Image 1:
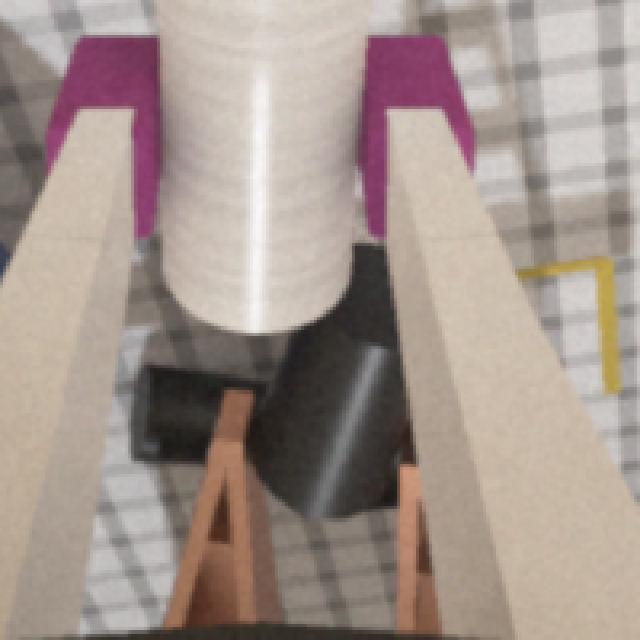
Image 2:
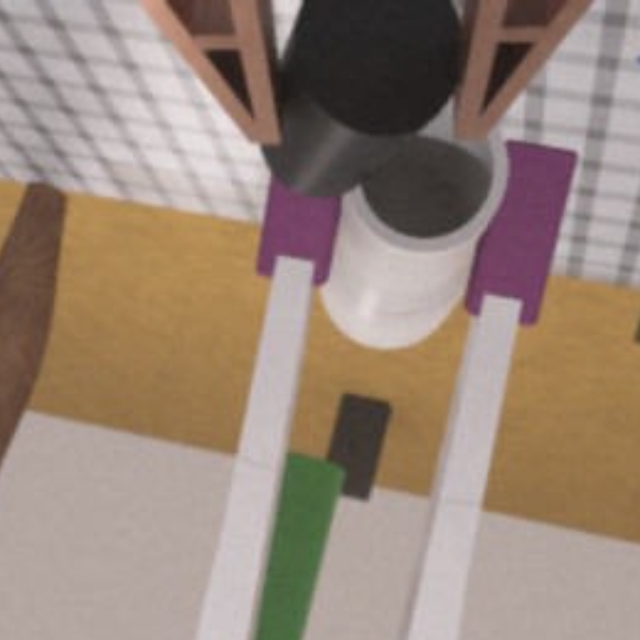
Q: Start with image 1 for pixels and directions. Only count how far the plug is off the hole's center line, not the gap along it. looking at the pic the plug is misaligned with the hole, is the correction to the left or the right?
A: to the left
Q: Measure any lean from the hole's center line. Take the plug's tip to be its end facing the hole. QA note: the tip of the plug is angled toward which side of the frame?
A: Right
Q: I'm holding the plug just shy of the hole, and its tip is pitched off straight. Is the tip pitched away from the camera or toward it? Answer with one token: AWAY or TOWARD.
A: TOWARD
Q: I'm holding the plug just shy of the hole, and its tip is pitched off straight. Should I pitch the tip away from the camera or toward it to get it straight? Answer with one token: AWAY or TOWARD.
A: AWAY
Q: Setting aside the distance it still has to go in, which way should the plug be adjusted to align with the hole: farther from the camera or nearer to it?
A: Nearer
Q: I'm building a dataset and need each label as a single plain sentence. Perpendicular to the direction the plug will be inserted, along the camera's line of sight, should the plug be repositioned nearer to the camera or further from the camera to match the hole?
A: It should be repositioned nearer to the camera.
